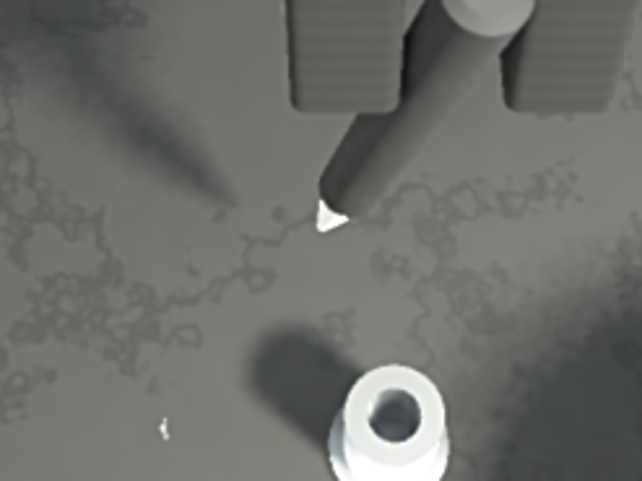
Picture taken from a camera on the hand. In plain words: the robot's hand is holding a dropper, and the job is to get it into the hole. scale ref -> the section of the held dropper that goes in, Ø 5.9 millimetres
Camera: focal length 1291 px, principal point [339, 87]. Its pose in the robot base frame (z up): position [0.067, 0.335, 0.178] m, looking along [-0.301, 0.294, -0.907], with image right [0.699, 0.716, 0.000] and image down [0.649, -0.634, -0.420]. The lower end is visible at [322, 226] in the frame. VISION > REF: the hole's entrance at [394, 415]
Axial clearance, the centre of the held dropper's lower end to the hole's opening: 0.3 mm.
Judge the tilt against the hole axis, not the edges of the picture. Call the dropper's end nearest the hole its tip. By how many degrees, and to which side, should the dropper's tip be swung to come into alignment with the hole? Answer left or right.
9 degrees, right

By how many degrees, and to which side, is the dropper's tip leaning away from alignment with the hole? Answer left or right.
9 degrees, left

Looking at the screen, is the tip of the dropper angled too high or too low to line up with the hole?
Too high

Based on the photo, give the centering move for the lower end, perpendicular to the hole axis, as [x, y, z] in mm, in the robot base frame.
[23.0, -10.2, 0.0]

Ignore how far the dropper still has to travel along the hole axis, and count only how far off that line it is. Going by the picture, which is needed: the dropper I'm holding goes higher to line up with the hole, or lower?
lower

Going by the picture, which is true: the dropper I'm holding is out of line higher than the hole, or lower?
higher

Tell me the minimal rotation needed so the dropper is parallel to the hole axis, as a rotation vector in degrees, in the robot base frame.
[2, -11, 0]

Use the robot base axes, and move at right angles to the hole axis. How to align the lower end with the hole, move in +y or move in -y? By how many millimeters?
-y, 10.2 mm

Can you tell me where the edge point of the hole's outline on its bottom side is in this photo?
[395, 443]

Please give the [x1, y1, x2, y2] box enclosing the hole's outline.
[367, 388, 421, 443]

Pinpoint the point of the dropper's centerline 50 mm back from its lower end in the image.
[404, 108]

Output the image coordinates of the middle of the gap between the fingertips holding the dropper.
[447, 51]

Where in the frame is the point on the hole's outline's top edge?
[394, 388]

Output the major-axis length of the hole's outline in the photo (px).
55 px

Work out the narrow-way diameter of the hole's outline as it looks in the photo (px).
53 px

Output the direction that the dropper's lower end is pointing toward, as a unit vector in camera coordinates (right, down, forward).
[-0.16, 0.32, 0.94]

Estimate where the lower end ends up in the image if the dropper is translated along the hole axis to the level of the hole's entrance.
[322, 227]

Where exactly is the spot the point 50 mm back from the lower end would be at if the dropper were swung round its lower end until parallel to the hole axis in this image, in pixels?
[315, 50]
